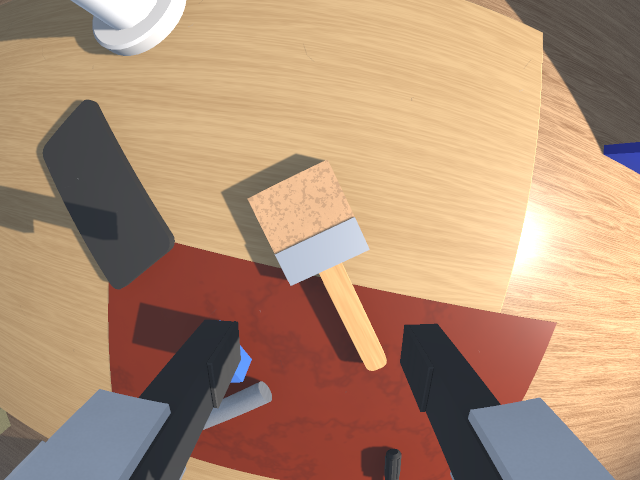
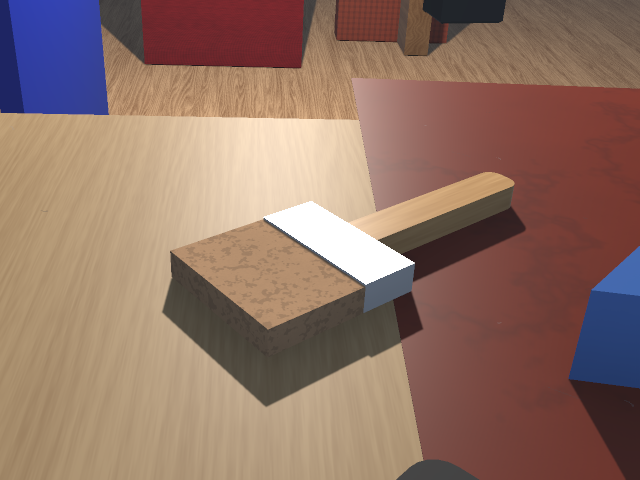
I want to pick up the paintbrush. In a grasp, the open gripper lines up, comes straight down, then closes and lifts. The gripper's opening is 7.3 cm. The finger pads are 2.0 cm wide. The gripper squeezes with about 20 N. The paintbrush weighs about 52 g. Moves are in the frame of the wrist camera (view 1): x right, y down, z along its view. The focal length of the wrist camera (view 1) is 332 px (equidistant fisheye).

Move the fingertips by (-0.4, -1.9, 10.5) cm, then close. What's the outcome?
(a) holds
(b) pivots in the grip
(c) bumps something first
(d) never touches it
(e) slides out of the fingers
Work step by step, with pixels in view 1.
Open fingertips: (266, 275) and (363, 277)
Their height above the table: 0.7 cm
Way in: clear.
The fingers overlap it by 0.6 cm from their tips.
Width at the pads: 5.3 cm
Once gripped, the pads press on it about 15° from head-on.
Weight: about 52 g
Center of mass: (324, 256), 1.4 cm horizontally from the middle of where it's gripped
The pads can hold that.
Answer: a

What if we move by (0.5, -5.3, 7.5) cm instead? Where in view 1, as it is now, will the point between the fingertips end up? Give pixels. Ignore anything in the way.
(328, 229)

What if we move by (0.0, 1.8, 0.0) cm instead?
(320, 381)

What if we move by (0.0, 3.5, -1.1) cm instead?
(320, 424)
